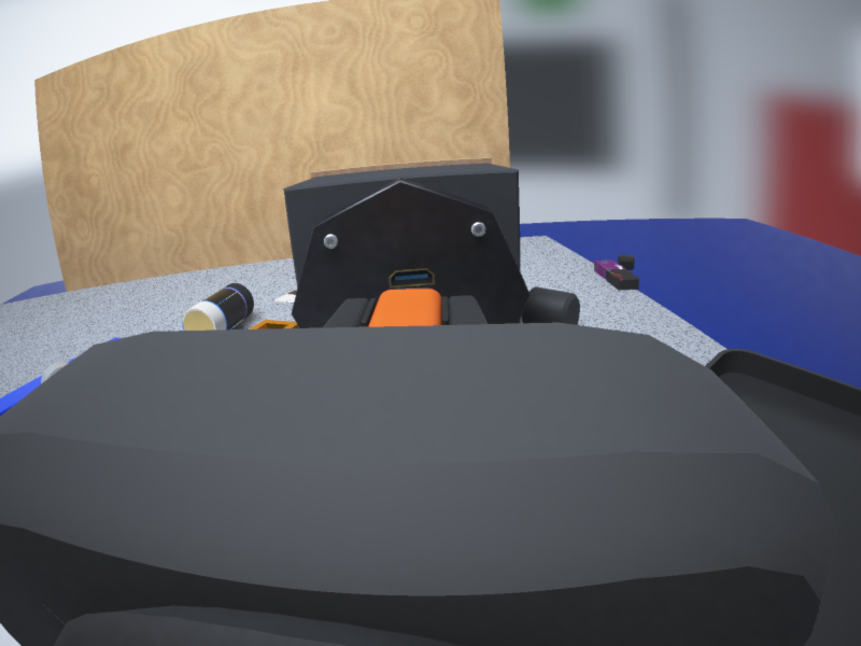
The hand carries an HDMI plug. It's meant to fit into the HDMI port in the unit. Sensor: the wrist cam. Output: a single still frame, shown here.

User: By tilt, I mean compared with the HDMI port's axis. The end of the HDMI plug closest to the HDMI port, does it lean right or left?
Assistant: It leans right.
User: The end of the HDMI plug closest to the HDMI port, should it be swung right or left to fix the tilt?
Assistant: It should be swung left.
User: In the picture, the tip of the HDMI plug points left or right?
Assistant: right
